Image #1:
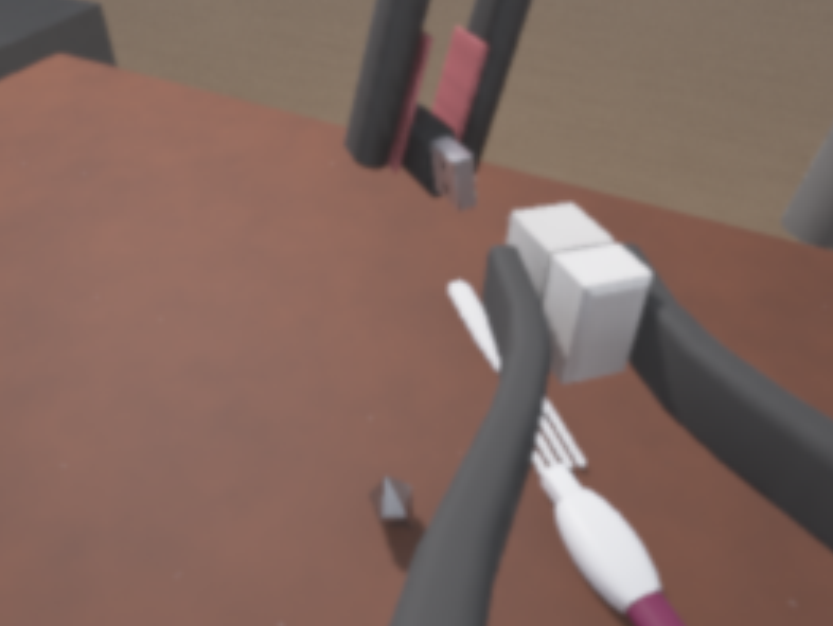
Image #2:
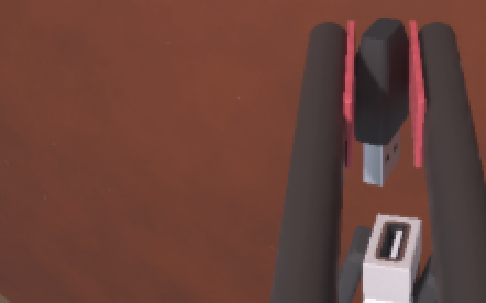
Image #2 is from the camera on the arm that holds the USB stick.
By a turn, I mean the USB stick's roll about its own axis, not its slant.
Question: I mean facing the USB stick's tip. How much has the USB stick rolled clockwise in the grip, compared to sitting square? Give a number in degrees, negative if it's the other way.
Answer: -22
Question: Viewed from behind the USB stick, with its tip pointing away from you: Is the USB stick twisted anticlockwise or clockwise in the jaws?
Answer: Clockwise
